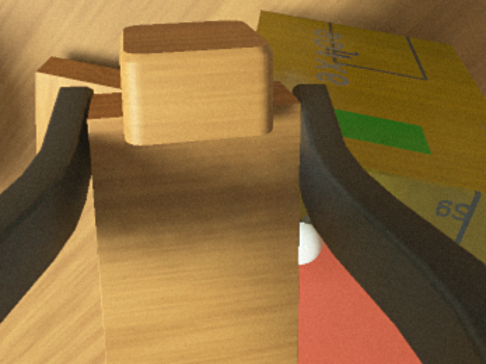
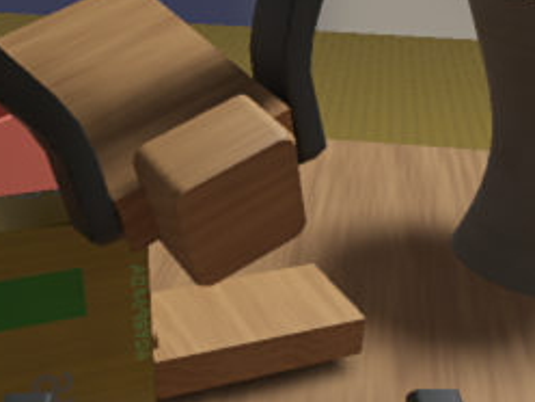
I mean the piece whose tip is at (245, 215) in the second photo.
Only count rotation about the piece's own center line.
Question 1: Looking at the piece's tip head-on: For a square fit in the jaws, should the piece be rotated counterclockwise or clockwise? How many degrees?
clockwise, 7°

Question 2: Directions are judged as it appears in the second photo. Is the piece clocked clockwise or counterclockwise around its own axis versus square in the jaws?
counterclockwise

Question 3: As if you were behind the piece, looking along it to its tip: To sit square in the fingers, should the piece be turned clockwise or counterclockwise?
counterclockwise
